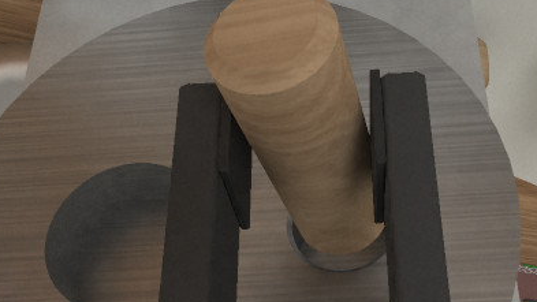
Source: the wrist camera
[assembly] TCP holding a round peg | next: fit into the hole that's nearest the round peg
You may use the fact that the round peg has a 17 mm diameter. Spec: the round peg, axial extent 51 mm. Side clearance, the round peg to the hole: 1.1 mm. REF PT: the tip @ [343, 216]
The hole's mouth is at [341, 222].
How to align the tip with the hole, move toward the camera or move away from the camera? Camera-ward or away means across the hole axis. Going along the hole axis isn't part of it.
Away

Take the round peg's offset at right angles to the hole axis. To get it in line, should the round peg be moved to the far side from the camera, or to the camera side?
To the far side from the camera, 0.8 mm.

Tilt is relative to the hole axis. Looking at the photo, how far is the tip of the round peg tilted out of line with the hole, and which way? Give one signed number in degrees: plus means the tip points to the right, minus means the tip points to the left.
7°

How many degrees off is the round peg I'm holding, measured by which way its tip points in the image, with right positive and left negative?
7°
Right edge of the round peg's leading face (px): [378, 210]
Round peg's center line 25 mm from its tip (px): [313, 144]
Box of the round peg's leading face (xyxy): [309, 186, 378, 249]
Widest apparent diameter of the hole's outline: 100 px
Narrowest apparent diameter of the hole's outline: 89 px
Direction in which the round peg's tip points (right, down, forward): [0.20, 0.45, 0.87]
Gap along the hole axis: 3.5 mm
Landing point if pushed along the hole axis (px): [345, 225]
